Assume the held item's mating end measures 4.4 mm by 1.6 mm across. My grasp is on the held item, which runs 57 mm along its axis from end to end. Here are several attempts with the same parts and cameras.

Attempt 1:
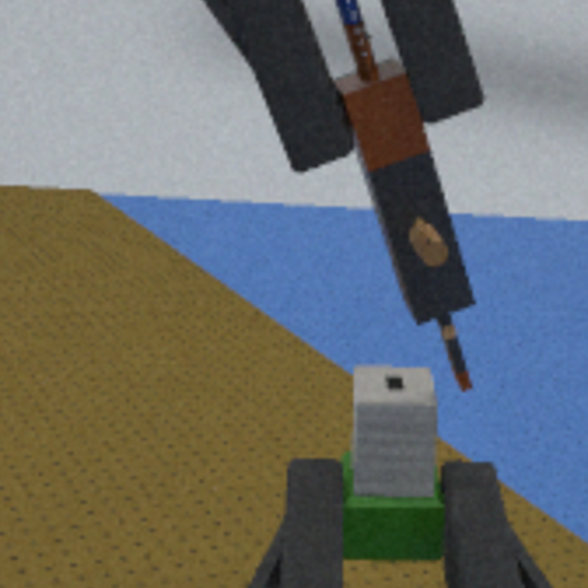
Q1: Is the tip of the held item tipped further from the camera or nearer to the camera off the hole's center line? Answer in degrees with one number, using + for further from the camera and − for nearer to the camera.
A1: 10

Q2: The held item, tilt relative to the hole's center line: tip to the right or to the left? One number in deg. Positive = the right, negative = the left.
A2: 18
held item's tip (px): (463, 383)
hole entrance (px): (394, 383)
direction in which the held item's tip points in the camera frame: [0.30, 0.84, 0.45]

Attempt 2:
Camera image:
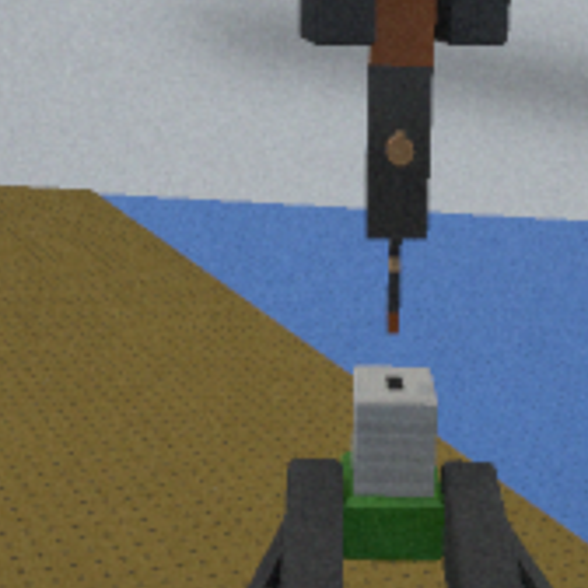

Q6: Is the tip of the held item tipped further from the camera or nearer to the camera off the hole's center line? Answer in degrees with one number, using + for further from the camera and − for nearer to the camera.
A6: -6

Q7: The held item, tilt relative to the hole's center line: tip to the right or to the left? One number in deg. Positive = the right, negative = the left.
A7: 1
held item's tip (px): (392, 330)
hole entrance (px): (394, 383)
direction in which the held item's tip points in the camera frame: [-0.01, 0.97, 0.26]

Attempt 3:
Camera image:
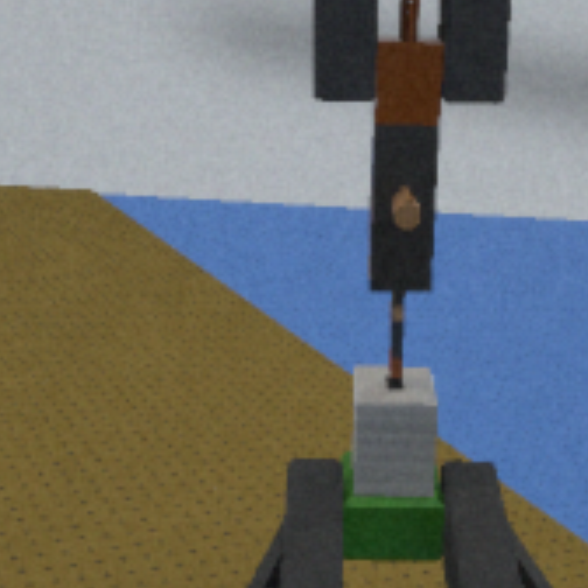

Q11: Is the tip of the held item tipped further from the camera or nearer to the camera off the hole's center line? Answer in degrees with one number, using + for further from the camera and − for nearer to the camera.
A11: 0

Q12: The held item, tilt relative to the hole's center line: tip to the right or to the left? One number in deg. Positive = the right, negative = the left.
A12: 0
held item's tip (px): (395, 373)
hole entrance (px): (394, 383)
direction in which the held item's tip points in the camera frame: [-0.02, 0.94, 0.35]

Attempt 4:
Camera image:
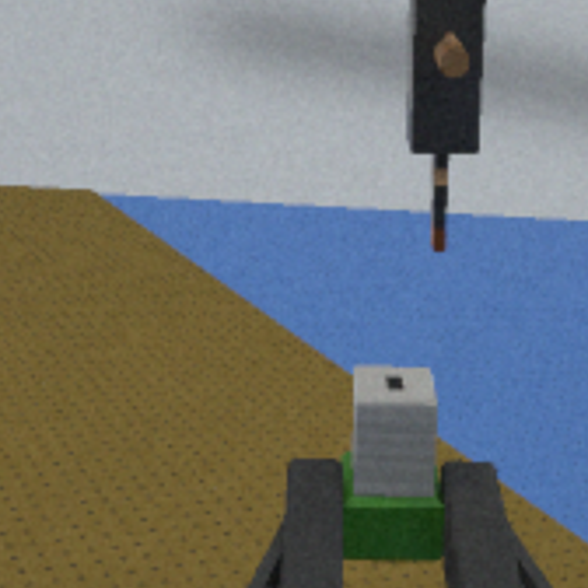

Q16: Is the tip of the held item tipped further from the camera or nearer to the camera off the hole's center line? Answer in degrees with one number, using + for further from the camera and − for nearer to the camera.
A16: 4

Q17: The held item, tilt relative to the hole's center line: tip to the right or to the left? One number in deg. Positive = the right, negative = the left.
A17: 1
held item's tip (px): (437, 246)
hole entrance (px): (394, 383)
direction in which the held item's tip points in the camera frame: [0.00, 0.91, 0.41]

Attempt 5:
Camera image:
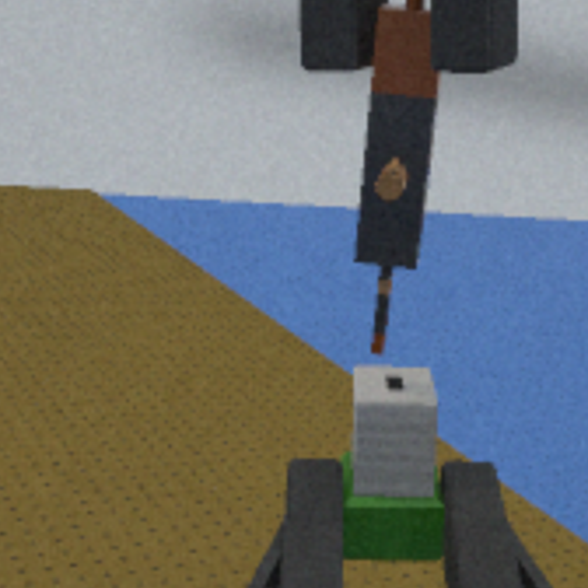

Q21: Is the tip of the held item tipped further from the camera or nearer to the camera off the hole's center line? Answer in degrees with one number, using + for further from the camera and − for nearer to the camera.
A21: 0

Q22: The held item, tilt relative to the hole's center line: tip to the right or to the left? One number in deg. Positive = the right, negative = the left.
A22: -4
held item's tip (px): (378, 349)
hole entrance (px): (394, 383)
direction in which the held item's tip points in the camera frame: [-0.09, 0.93, 0.36]

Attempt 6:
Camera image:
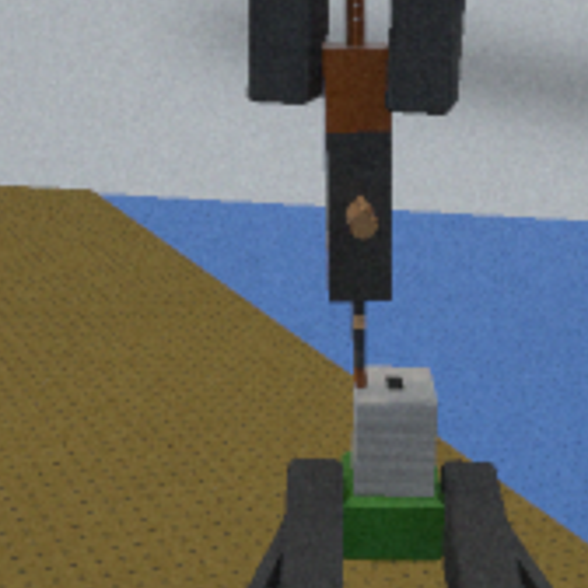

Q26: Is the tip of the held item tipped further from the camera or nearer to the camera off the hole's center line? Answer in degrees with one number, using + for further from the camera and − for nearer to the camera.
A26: 0

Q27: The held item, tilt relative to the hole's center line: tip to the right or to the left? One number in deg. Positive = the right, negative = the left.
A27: 2
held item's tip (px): (359, 382)
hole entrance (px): (394, 383)
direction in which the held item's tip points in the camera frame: [0.02, 0.94, 0.35]
